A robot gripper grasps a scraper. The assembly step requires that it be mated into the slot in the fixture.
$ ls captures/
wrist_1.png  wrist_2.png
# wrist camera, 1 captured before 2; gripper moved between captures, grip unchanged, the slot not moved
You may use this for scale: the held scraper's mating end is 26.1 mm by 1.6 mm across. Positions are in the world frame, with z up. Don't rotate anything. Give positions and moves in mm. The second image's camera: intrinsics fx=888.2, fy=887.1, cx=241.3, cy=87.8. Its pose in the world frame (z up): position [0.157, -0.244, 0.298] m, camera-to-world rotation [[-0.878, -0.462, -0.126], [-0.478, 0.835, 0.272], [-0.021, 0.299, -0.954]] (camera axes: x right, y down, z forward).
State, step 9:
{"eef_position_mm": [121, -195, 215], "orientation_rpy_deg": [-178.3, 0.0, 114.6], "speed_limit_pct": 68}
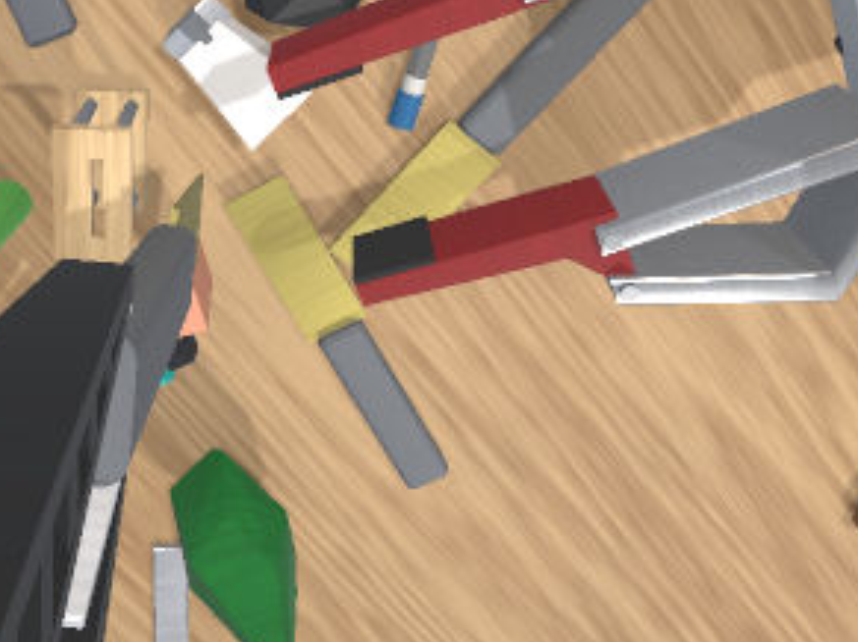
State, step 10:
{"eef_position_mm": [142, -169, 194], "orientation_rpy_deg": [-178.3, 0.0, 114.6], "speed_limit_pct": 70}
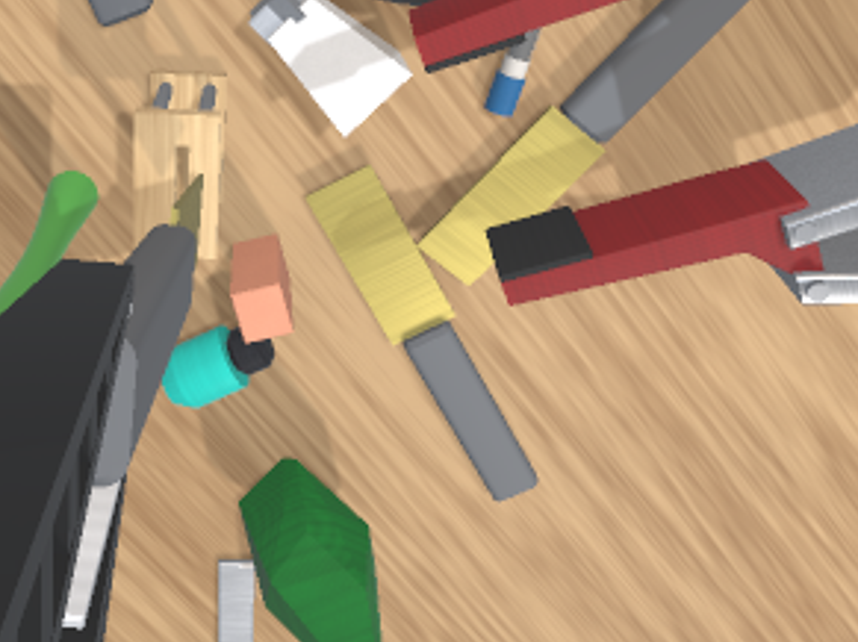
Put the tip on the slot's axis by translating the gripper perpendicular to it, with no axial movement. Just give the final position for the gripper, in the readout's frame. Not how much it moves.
[149, -169, 194]
